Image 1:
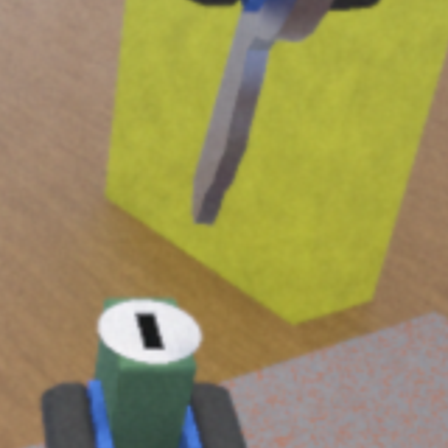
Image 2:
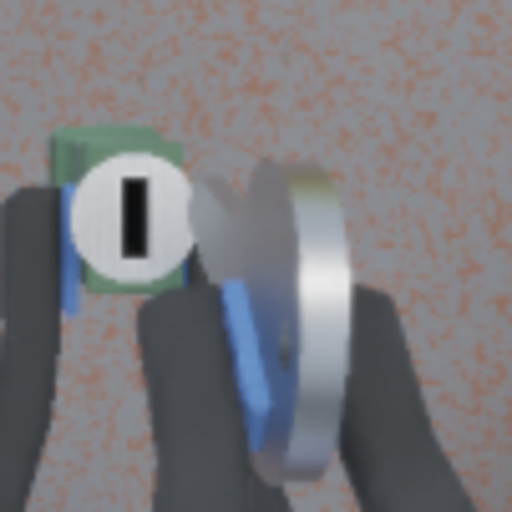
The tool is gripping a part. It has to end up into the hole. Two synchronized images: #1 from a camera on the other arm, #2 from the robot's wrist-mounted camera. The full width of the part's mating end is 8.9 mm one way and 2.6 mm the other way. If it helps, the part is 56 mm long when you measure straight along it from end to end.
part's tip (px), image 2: (200,209)
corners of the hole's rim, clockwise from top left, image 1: (133,311), (154,311), (165,350), (143,350)
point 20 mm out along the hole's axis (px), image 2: (155,229)
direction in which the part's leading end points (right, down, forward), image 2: [-0.04, -0.30, 0.95]
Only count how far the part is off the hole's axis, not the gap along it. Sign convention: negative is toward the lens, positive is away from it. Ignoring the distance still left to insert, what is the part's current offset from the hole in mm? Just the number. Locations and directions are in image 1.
3
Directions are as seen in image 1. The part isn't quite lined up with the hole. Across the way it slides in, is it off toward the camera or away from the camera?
away
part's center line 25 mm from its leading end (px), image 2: (246,268)
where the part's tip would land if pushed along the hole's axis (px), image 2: (178,201)
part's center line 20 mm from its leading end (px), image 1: (241,90)
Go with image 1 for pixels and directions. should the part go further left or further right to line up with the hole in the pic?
further left
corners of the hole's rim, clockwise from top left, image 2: (121,177), (148,177), (148,258), (121,259)
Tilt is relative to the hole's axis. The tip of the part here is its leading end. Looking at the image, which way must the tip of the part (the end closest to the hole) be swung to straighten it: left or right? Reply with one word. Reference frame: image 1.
right
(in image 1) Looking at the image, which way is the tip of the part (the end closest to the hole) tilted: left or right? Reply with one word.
left
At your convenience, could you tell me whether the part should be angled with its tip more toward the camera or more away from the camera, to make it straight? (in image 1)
Toward
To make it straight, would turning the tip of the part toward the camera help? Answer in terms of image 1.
Yes
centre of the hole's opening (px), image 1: (149,330)
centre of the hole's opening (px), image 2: (134,218)
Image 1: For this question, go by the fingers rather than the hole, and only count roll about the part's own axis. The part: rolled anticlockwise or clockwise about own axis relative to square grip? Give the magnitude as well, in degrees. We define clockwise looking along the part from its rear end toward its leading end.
clockwise, 1°
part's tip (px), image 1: (202,218)
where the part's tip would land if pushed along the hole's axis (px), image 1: (180,323)
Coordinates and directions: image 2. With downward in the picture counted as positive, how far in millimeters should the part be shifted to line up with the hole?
+2 mm
